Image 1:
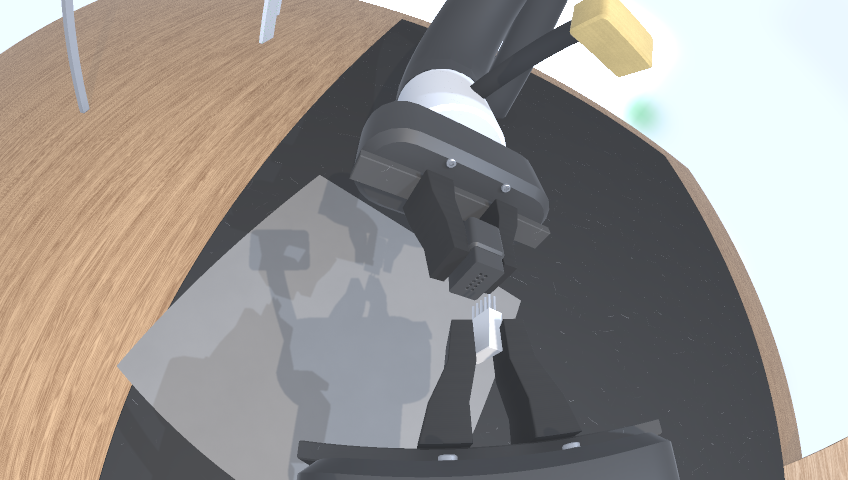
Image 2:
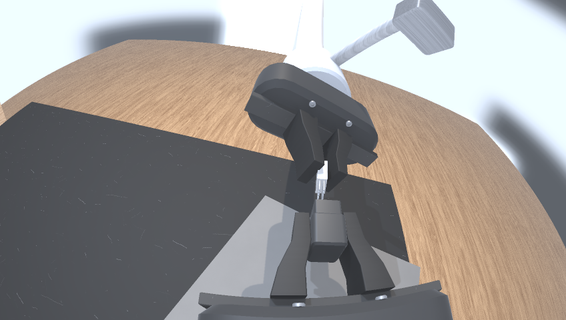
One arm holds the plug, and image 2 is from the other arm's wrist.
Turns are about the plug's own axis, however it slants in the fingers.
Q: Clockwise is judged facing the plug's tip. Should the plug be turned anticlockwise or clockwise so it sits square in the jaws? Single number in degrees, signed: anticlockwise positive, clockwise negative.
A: -29.0
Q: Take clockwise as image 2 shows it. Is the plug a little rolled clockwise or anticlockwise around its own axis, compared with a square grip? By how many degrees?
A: 29.0° anticlockwise
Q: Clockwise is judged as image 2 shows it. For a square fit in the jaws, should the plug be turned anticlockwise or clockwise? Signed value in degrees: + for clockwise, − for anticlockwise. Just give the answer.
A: 29.0
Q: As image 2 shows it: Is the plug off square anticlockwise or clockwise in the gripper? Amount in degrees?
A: 29.0° anticlockwise
